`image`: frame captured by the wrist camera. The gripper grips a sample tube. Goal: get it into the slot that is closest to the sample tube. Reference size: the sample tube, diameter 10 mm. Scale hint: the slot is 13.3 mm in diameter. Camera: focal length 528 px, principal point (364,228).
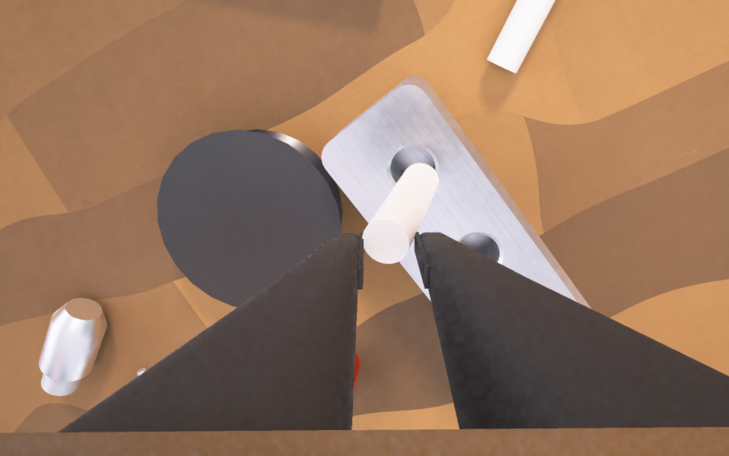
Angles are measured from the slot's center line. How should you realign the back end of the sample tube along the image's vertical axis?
Tilt it up
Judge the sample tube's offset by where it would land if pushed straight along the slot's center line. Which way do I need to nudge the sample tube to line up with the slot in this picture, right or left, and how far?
Left, 3 mm
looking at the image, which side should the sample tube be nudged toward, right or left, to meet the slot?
left
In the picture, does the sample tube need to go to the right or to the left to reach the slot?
It needs to go to the left.
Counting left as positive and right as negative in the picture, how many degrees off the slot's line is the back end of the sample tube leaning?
8°
